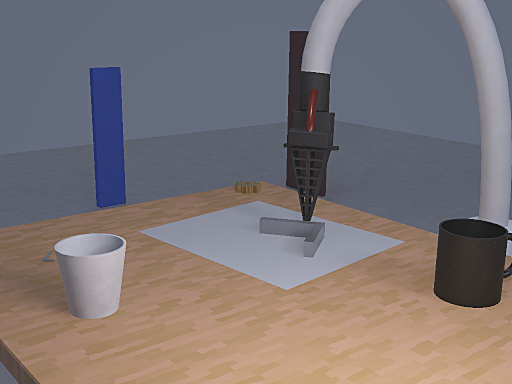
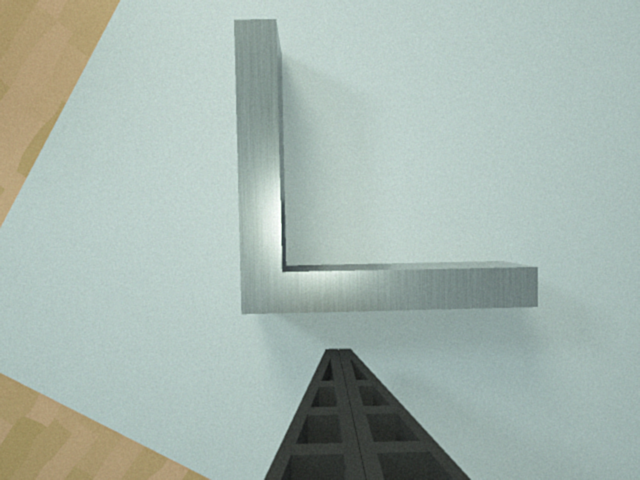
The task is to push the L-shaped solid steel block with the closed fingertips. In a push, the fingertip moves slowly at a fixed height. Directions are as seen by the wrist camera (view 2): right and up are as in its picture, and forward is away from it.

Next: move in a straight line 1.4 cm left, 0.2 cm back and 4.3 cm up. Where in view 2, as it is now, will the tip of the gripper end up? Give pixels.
(302, 258)

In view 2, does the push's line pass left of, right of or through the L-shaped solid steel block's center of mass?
Left of it

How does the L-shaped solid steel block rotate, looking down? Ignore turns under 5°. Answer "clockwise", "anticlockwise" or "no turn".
clockwise

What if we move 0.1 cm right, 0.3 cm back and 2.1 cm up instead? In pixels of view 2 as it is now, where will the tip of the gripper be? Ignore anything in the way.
(341, 317)

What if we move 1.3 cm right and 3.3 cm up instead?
(372, 282)
